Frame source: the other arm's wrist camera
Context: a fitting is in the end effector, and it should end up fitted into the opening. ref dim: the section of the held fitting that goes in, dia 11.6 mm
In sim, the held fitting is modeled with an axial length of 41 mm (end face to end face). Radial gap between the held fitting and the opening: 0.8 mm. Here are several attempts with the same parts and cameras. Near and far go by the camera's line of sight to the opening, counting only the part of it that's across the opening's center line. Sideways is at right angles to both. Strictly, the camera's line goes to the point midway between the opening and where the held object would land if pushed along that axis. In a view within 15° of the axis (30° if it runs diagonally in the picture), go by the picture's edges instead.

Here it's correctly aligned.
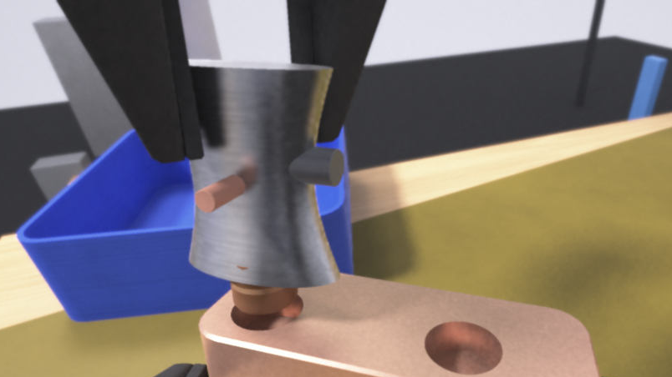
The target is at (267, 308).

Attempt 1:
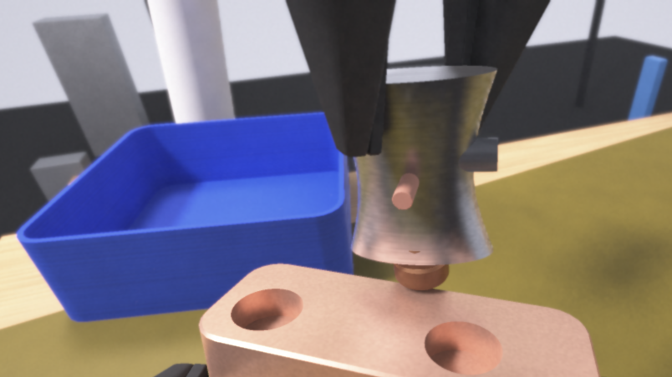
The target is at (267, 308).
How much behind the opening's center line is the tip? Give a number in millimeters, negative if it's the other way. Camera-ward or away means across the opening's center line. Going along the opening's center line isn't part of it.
7.5
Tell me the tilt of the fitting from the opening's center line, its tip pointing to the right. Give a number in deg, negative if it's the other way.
7
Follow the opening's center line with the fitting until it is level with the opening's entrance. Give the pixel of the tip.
(421, 280)
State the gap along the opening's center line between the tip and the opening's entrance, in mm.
1.6 mm

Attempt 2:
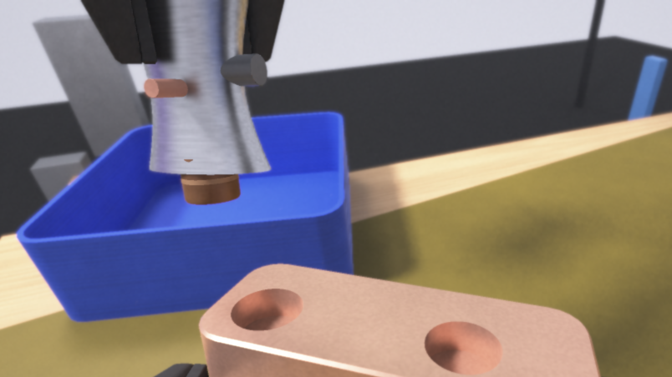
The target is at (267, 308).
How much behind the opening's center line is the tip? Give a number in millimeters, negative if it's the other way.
26.4
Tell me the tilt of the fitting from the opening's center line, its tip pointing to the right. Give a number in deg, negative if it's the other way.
0
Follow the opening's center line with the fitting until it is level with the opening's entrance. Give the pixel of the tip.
(222, 251)
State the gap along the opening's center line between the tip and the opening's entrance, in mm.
13.5 mm
